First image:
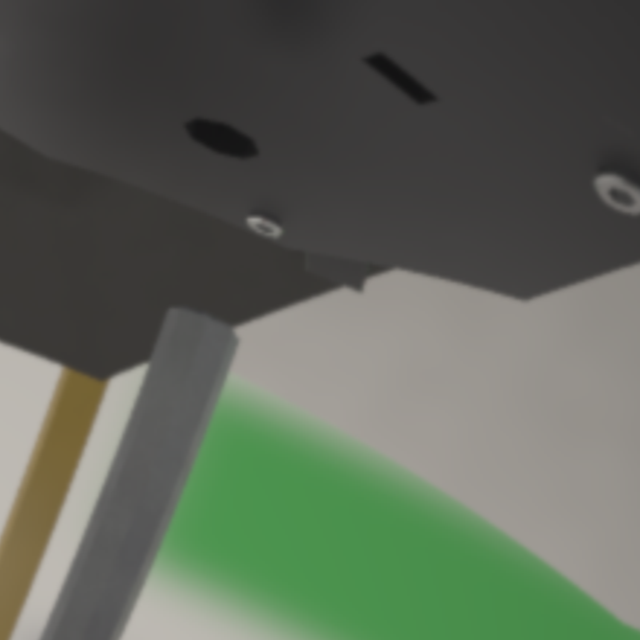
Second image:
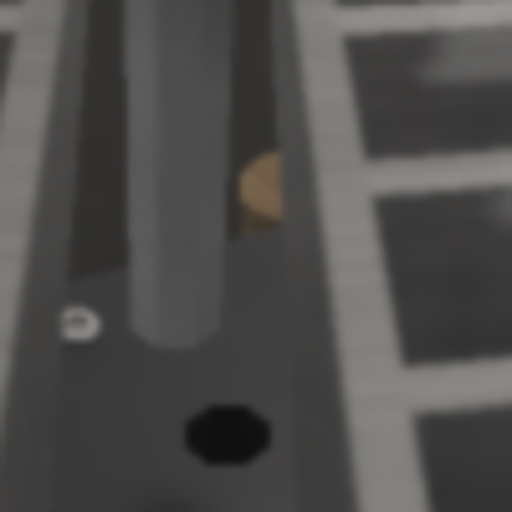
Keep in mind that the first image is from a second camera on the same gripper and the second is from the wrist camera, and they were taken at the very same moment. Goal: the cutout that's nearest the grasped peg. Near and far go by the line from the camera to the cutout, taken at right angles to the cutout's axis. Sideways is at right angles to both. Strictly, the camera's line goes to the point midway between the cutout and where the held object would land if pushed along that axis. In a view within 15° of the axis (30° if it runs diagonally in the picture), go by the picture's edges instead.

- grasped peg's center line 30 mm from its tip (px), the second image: (178, 73)
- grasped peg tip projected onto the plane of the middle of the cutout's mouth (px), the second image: (176, 433)
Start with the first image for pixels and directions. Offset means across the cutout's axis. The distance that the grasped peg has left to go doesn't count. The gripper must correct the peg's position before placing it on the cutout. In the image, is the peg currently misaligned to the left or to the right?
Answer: To the right
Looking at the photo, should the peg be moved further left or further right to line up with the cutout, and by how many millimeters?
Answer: Further left, 3.9 mm
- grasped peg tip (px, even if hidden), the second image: (175, 318)
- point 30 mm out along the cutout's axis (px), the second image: (233, 240)
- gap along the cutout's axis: 18.8 mm
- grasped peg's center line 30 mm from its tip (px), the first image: (98, 597)
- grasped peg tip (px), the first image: (205, 321)
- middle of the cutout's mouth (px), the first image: (221, 138)
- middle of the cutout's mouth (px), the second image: (227, 435)
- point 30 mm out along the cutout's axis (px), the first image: (132, 405)
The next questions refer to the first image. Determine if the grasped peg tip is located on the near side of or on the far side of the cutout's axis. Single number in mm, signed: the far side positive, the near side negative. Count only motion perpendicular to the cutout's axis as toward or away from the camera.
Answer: 2.0
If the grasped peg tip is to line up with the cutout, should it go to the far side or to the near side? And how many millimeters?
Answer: near side, 2.0 mm
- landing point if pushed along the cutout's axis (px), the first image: (256, 160)
